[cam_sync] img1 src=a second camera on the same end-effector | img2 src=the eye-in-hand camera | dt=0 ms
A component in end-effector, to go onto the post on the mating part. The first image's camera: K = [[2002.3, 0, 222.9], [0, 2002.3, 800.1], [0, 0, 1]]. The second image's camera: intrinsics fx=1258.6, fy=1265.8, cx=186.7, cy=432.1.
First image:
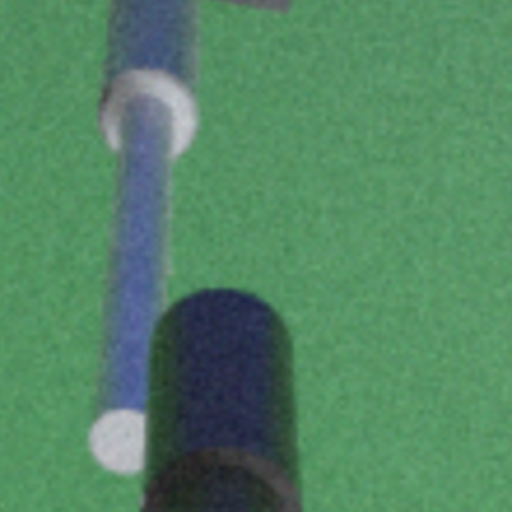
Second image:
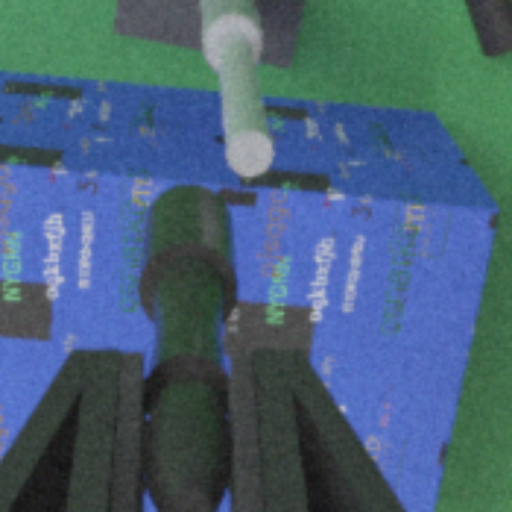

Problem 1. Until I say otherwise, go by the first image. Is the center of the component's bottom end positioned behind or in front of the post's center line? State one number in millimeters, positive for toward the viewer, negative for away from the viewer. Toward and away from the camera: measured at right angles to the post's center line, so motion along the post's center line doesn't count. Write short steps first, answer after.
The first image: leading end at [220, 351], post at [125, 441]
The second image: leading end at [188, 226], post at [250, 153]
Let g be the gap along the axis, d the offset away from the first image's camera, and s the offset to the right in the first image
s ≈ 7.4 mm
In the first image it looks -7.6 mm out along the axis: 0.52 g + 0.86 d - 0.04 s = -7.6
In the second image it looks 7.8 mm out along the axis: 0.28 g - 0.94 d - 0.21 s = 7.8
Solving: g = 1.6 mm, d = -9.5 mm
Final answer: 9.5
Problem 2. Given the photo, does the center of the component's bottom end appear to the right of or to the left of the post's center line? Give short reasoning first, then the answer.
Leading end at [220, 351], post at [125, 441]
Gap along the axis ≈ 1.6 mm
Pushed straight on, it lands at [220, 342]
Its miss has a component of 91.2 px to the right
Scale that way ≈ 12.32 px/mm
Offset = 91.2 / 12.32 = 7.4 mm
Final answer: Right
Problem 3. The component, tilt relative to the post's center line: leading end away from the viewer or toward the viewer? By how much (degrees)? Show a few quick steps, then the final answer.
If it were straight, the component would be seen about 29° from end-on
It's seen about 29° from end-on
Its back end leans 29 - 29 = 0°
Final answer: 0°
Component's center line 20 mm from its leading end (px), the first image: [221, 492]
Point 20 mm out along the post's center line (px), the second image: [257, 203]
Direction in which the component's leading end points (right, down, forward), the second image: [0.00, -0.46, 0.89]
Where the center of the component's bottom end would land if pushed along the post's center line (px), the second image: [188, 222]
